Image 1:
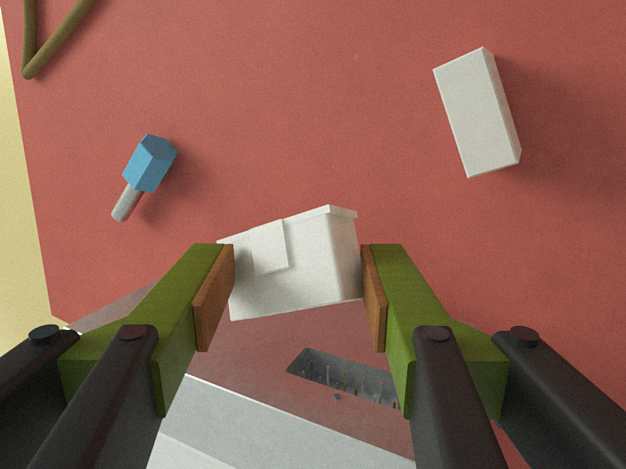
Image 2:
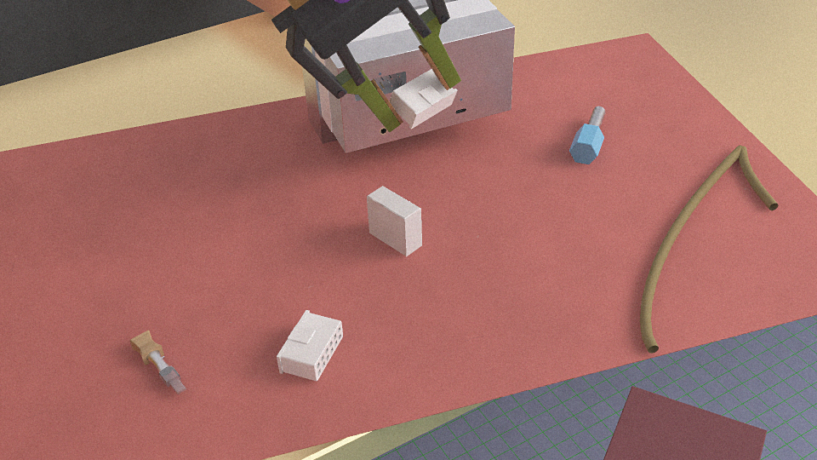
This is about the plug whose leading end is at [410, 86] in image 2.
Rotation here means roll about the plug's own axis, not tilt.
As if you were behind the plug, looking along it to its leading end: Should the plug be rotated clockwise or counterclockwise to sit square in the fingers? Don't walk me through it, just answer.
Counterclockwise
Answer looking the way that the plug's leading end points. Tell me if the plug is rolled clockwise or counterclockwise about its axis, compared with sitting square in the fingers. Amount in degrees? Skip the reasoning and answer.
Clockwise, 34°
